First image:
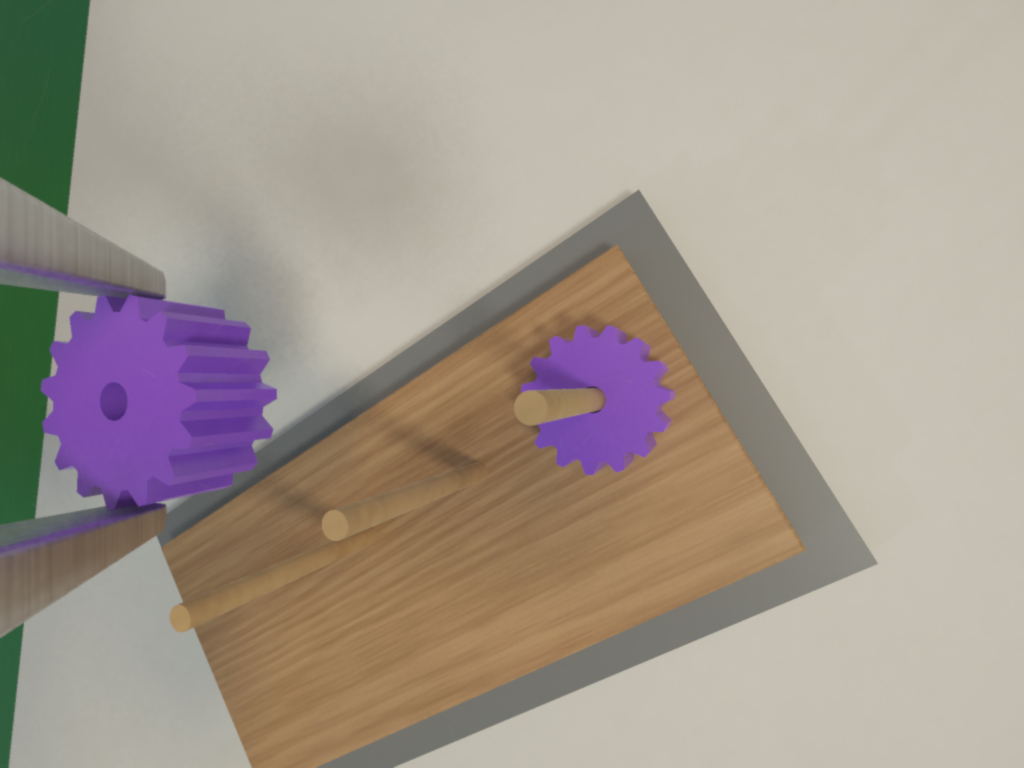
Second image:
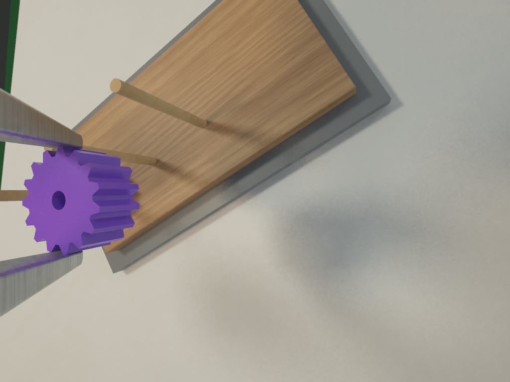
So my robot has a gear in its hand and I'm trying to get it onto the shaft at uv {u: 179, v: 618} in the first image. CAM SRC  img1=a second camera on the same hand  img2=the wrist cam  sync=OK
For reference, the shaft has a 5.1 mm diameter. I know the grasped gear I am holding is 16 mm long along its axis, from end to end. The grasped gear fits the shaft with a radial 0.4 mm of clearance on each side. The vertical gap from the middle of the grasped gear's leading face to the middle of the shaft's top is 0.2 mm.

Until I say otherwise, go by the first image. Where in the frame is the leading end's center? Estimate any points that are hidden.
x=202, y=398
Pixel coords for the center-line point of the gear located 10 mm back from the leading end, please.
x=151, y=400
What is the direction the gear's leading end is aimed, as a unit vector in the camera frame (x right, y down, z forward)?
[0.33, 0.00, 0.94]
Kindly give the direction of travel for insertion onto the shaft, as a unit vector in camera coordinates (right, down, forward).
[0.33, 0.00, 0.94]
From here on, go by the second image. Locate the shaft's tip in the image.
x=115, y=85
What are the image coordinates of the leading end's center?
x=102, y=199
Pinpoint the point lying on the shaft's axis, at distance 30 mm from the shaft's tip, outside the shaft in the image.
x=23, y=44
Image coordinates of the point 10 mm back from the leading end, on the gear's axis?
x=77, y=199
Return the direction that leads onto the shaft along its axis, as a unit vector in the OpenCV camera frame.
[0.33, 0.00, 0.94]
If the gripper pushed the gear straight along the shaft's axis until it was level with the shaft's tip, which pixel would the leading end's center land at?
x=103, y=199
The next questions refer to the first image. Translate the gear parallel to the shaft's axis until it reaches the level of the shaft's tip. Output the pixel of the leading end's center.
x=203, y=398
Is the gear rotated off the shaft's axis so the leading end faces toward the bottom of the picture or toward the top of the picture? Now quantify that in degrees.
0°
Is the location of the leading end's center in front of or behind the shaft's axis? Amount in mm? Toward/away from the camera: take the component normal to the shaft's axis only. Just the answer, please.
In front, 15 mm
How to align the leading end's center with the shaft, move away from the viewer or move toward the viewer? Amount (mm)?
Away, 15 mm
